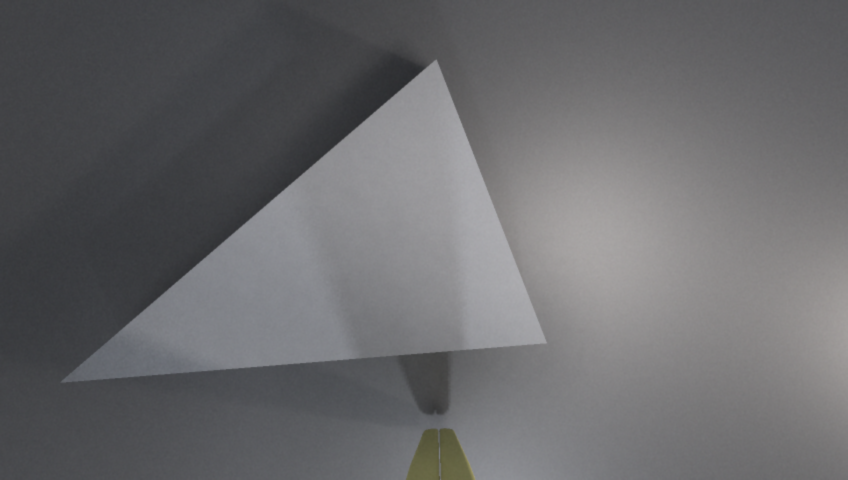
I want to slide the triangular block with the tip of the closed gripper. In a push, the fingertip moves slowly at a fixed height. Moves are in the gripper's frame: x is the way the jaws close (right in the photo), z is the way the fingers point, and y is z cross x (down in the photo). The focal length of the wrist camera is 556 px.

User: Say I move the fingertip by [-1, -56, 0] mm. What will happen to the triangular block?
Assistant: It slides, and turns counterclockwise by about 35° (seen from above).

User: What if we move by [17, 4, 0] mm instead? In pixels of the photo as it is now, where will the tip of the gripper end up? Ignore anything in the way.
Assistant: [511, 452]

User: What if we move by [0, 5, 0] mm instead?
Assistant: [439, 455]

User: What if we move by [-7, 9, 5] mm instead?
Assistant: [411, 461]

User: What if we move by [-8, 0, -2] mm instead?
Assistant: [405, 441]
